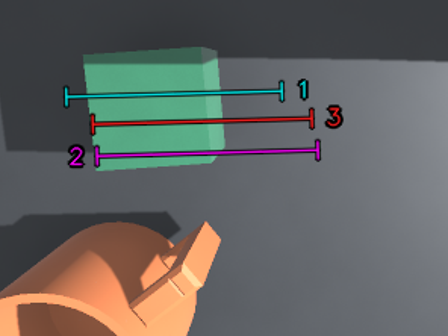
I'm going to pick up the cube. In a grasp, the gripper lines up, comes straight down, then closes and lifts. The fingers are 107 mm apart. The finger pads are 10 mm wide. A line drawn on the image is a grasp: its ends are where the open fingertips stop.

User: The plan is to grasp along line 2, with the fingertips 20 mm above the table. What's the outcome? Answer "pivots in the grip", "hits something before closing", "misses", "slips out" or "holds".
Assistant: slips out
